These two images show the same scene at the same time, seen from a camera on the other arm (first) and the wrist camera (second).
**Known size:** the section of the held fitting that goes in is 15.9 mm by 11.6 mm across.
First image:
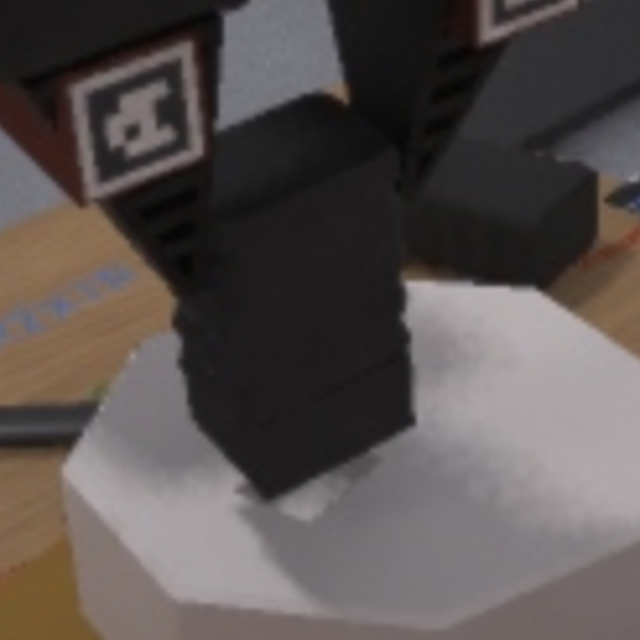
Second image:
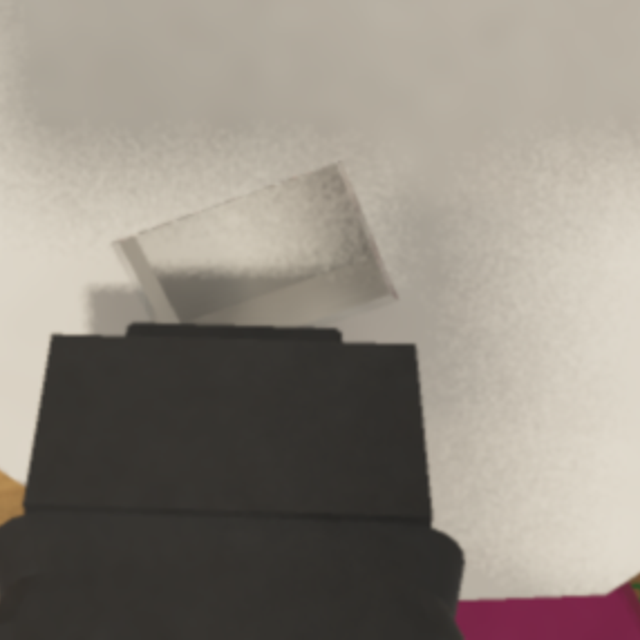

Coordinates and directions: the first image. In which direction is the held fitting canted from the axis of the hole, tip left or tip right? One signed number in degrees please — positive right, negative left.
1

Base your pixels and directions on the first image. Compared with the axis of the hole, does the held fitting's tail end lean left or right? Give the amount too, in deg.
left, 1°

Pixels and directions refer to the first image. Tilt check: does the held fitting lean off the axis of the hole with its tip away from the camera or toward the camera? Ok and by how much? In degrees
away, 10°

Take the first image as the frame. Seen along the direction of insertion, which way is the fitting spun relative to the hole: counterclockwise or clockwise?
It's spun clockwise.

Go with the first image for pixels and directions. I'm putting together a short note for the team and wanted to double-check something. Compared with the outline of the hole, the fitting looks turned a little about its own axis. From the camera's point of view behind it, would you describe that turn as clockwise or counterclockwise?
Clockwise

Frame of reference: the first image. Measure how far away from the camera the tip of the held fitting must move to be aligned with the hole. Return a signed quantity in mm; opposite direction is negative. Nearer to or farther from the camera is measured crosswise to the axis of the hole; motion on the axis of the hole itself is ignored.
5

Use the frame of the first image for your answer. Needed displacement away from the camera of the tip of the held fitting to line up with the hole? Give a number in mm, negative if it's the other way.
5

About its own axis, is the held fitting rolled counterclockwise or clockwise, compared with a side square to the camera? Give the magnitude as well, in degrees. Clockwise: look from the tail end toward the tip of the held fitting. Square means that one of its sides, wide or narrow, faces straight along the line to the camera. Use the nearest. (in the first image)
counterclockwise, 29°

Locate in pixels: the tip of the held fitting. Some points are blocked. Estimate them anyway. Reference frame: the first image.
(305, 452)

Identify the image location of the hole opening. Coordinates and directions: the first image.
(307, 474)

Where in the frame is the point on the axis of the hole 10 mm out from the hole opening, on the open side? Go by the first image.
(304, 419)

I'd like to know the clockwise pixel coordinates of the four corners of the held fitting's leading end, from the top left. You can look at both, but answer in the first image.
(241, 453), (327, 410), (369, 451), (281, 496)

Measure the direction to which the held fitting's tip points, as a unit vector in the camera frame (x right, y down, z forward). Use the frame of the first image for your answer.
[0.17, 0.77, 0.62]

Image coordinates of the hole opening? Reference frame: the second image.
(257, 272)

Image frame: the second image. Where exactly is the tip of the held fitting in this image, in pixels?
(233, 374)

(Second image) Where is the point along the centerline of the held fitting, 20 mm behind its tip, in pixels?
(225, 607)

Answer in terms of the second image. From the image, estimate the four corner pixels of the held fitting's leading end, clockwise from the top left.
(132, 322), (336, 327), (329, 424), (137, 418)

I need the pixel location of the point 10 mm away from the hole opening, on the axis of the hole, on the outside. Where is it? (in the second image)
(270, 354)

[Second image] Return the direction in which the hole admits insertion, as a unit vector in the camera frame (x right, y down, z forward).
[-0.07, -0.49, 0.87]

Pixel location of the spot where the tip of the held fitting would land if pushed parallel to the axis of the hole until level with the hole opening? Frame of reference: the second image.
(226, 313)

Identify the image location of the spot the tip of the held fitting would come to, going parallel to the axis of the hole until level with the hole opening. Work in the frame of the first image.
(307, 493)
